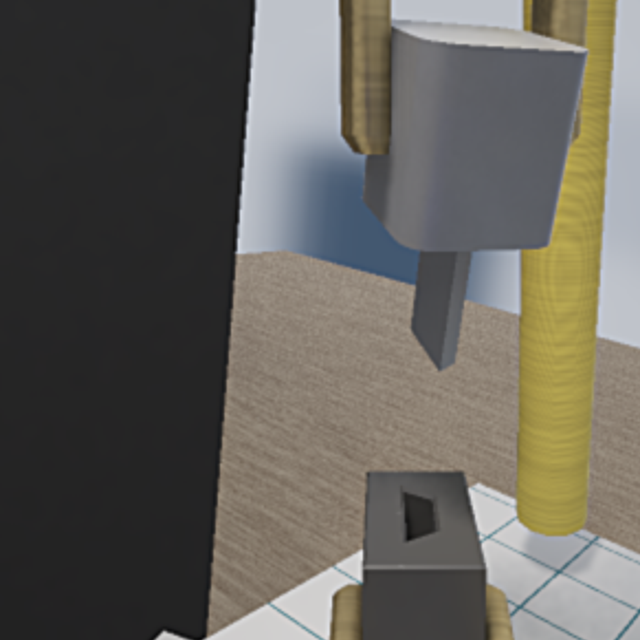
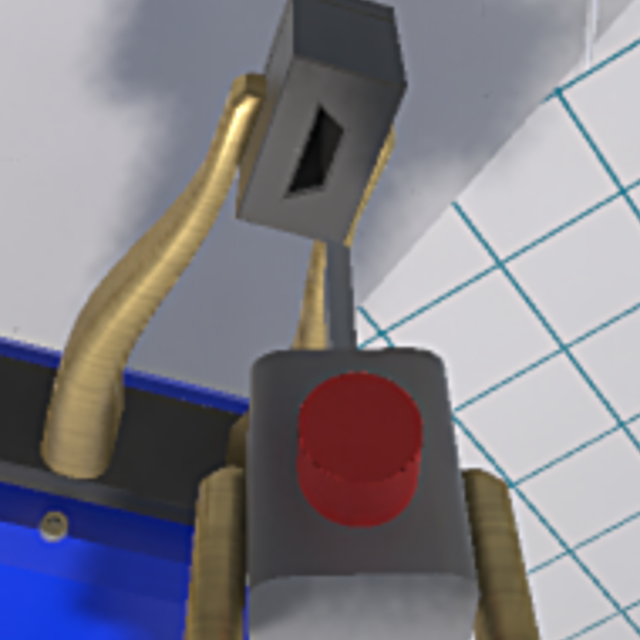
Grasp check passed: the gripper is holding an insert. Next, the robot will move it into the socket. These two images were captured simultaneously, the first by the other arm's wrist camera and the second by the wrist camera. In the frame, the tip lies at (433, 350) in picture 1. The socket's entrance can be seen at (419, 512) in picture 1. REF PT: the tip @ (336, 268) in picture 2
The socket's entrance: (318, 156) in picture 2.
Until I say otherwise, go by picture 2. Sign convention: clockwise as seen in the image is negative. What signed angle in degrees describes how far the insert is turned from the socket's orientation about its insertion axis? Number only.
18
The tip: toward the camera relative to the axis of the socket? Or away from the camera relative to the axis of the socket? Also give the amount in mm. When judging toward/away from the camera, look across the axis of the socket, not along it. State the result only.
Away, 1 mm
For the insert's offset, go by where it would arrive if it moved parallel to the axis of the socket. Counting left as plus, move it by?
2 mm
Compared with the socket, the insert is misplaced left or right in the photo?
Right
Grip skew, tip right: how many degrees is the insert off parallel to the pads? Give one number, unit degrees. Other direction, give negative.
-2
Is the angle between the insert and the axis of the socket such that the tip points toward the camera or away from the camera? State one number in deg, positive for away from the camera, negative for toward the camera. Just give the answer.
-13
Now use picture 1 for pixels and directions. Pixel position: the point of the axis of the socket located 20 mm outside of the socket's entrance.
(421, 372)
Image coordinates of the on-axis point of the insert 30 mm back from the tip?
(466, 118)
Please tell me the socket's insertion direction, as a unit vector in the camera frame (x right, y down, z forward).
[0.00, 0.98, 0.22]
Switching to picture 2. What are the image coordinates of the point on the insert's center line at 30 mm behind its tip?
(353, 530)
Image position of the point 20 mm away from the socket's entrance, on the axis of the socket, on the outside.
(321, 248)
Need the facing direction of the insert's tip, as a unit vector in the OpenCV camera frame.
[-0.02, -0.61, 0.79]
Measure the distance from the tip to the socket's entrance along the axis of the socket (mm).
23 mm
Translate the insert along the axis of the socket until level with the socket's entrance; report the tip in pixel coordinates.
(330, 159)
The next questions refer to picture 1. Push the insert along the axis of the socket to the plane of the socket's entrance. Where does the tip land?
(431, 512)
